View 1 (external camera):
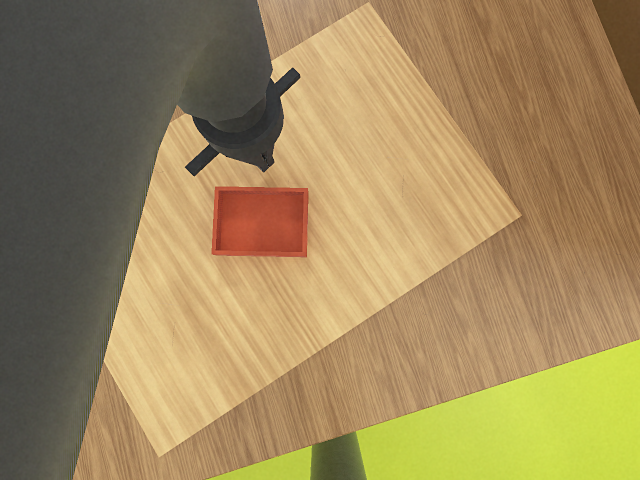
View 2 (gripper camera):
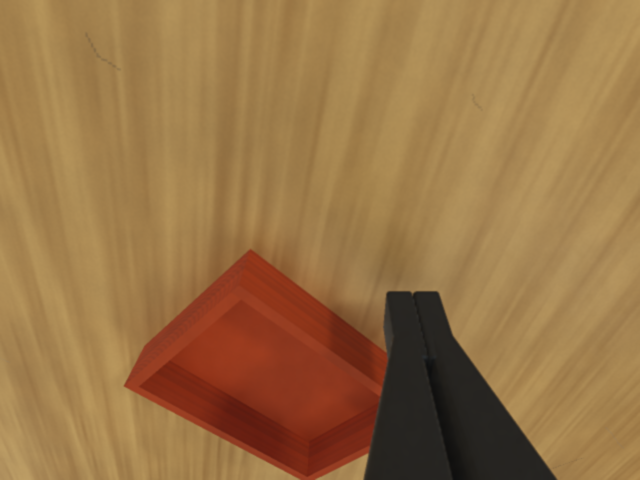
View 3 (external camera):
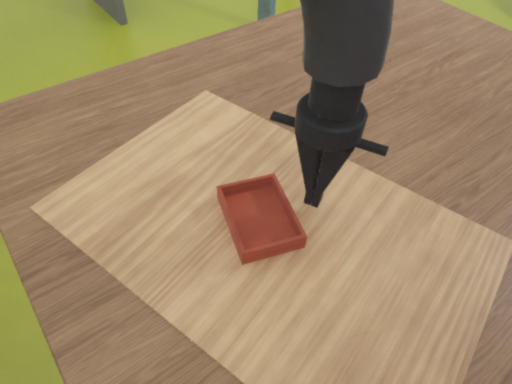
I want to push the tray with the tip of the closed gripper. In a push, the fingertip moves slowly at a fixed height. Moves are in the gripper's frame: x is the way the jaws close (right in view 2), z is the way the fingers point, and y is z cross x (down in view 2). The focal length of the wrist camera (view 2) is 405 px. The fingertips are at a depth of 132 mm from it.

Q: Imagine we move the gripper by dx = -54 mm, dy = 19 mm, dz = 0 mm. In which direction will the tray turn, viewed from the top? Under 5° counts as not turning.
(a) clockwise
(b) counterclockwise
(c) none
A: b

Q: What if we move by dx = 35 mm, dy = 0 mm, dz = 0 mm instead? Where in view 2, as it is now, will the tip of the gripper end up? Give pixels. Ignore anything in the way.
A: (521, 310)

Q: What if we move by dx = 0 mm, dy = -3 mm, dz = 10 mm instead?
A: (406, 282)
